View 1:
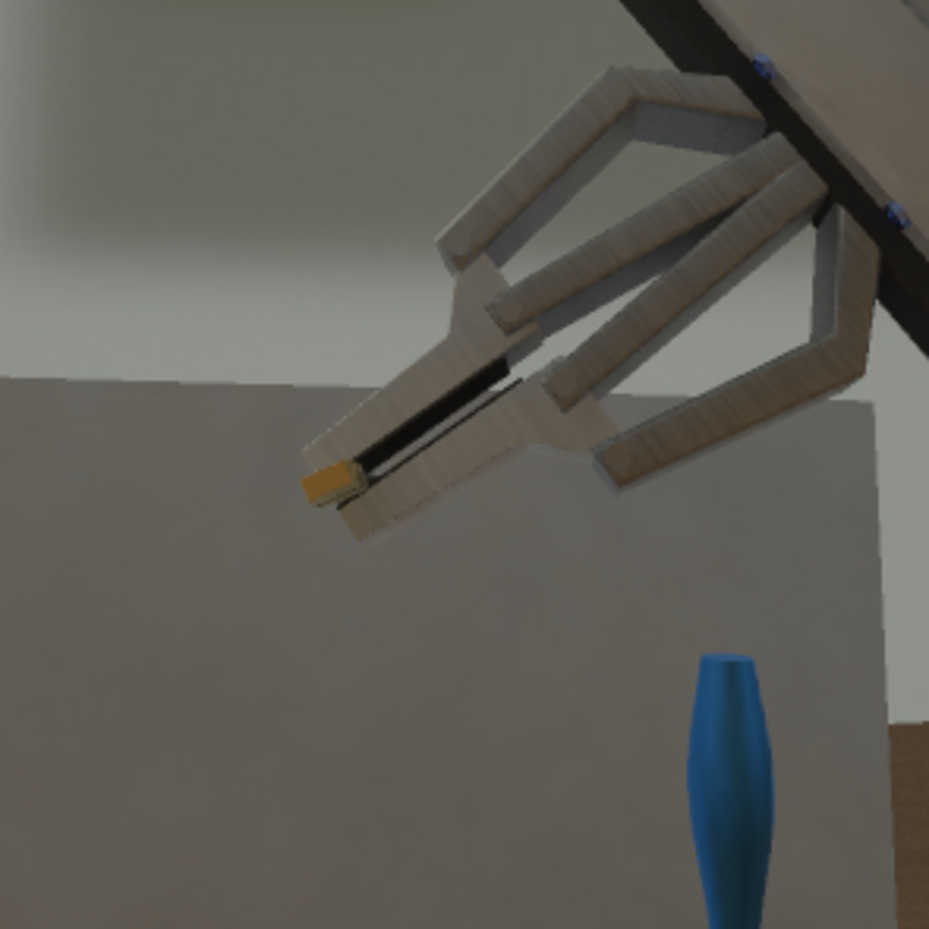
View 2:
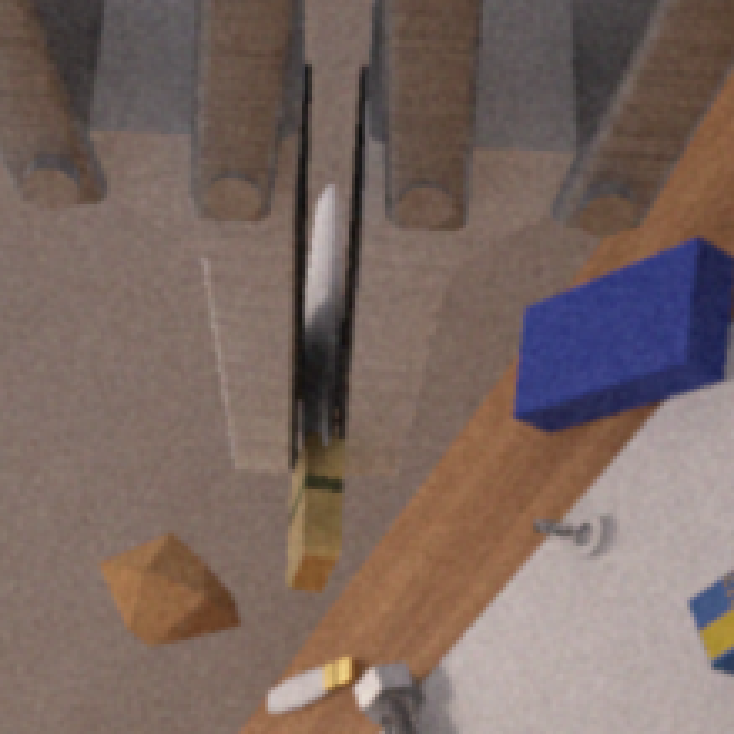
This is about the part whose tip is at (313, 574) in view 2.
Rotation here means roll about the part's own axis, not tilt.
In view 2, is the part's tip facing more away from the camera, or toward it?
Toward
